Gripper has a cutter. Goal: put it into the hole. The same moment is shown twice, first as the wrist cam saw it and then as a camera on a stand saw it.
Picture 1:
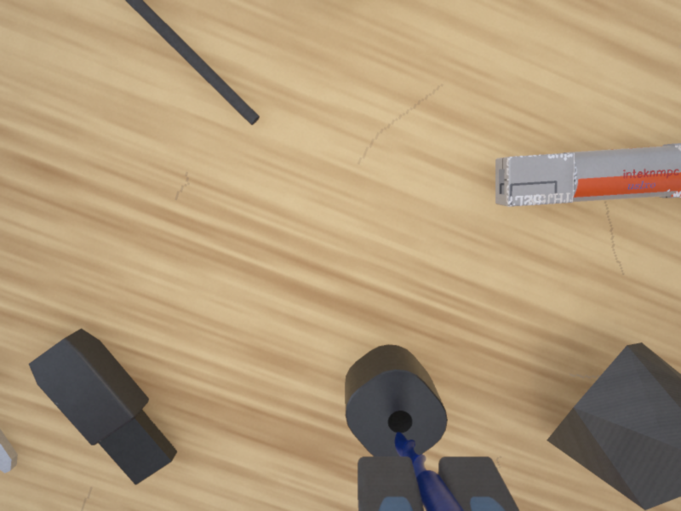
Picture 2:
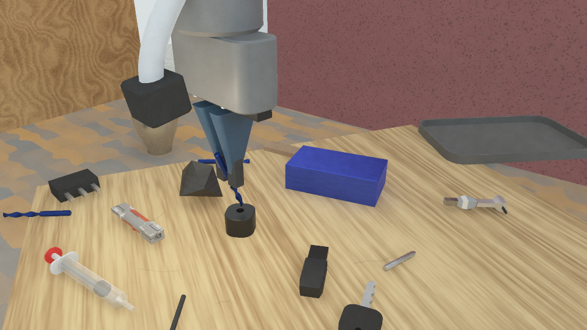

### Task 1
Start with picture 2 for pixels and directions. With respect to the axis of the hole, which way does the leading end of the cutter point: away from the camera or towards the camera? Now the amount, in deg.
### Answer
Away, 12°
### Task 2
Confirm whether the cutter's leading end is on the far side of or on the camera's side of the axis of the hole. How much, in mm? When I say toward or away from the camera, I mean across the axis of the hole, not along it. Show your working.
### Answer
Picture 2: leading end at (241, 204), hole at (240, 210)
Picture 1: leading end at (402, 440), hole at (400, 421)
Let g be the gap along the axis, d the offset away from picture 2's camera, and s the offset to the right in picture 2
s ≈ 1.6 mm
In picture 2 it looks 5.0 mm out along the axis: 0.84 g + 0.54 d = 5.0
In picture 1 it looks -0.5 mm across the axis (right is positive): 0.65 d - 0.76 s = -0.5
Solving: g = 5.2 mm, d = 1.1 mm
=> Far side, 1.1 mm
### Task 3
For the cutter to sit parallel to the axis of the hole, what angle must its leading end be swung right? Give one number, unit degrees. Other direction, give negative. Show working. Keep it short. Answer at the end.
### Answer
Leading end at (241, 204)
50 mm back along its center line: (219, 159)
If it were straight, that would be at (238, 149)
The difference has a component of 19.3 px left
At about 1.33 px/mm, that's 19.3 / 1.33 = 14.5 mm
Its back end leans asin(14.5 / 50) = 17° that way, so its leading end points right
=> -17
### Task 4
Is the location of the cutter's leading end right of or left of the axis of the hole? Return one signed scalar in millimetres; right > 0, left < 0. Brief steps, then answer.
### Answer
Leading end at (241, 204), hole at (240, 210)
Gap along the axis ≈ 5.2 mm
Pushed straight in, it lands at (242, 209)
Its miss has a component of 2.0 px right
Scale that way ≈ 1.22 px/mm
Offset = 2.0 / 1.22 = 1.6 mm
=> 1.6
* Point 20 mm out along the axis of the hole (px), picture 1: (412, 474)
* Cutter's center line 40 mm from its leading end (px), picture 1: (440, 504)
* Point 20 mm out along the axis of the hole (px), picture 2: (239, 189)
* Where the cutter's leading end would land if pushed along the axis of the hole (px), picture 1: (399, 428)
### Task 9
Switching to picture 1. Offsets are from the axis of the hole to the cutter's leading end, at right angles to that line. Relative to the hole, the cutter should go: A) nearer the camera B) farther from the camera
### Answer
A
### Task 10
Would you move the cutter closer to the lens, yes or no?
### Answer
Yes
